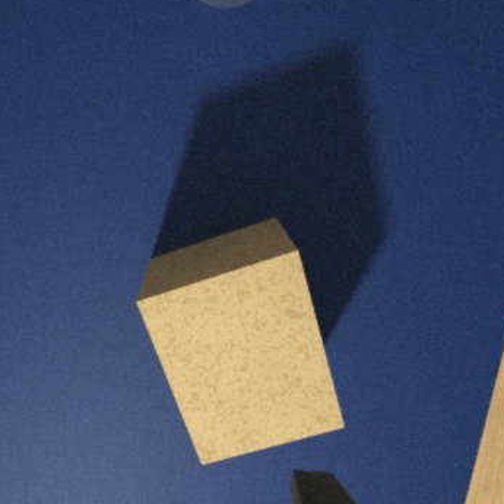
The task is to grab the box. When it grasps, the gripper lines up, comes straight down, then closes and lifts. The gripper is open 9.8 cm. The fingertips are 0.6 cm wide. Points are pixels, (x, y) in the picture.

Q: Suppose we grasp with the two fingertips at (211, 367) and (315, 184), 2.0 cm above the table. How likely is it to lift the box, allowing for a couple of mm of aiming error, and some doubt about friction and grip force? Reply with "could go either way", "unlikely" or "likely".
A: unlikely
